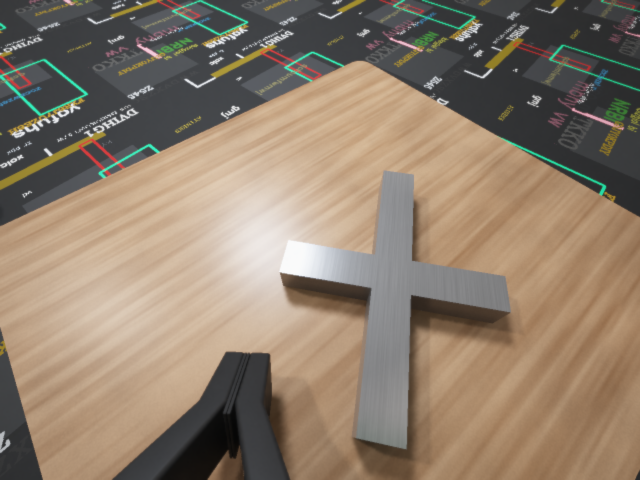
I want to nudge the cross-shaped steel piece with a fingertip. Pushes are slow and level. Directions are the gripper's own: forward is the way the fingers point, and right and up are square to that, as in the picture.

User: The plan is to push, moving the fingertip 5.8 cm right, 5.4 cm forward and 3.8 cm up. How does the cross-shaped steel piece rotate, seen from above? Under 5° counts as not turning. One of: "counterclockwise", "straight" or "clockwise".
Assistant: clockwise

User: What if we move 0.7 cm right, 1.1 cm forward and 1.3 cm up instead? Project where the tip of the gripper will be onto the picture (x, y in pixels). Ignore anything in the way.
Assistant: (269, 332)

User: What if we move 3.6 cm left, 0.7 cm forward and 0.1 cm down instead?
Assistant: (176, 359)
